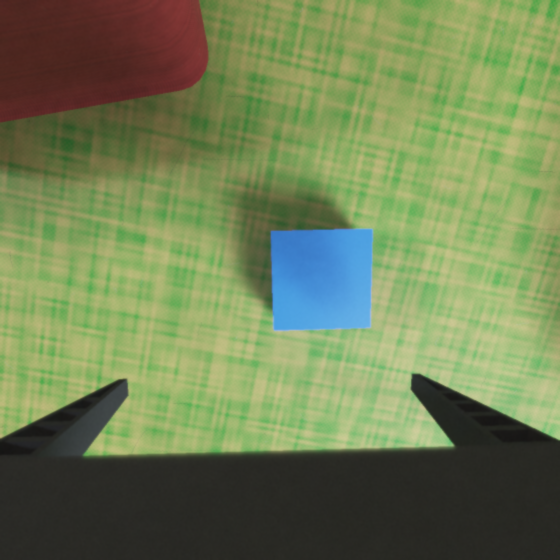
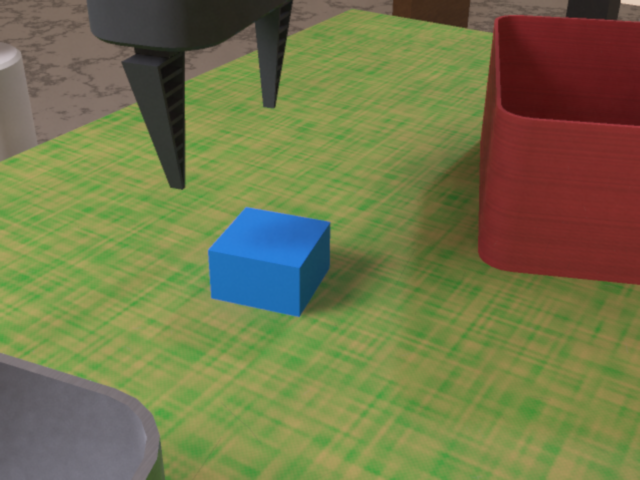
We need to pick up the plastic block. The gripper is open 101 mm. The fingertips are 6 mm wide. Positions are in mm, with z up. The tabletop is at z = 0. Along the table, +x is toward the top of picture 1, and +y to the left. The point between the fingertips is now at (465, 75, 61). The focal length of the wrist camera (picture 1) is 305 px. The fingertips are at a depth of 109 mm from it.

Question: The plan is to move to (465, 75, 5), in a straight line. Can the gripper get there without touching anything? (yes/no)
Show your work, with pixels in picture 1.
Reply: Path of the gripper's tip: (271, 384) to (271, 333)
Height above the table: 61 mm to 5 mm
Nothing is in the way.
Answer: yes

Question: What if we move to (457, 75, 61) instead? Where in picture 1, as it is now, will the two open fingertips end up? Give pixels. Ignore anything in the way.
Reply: (129, 408) and (409, 402)

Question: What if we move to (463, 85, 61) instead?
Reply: (97, 391) and (381, 385)

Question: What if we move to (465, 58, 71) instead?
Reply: (165, 402) and (475, 396)

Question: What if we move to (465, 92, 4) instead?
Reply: (144, 334) and (332, 331)
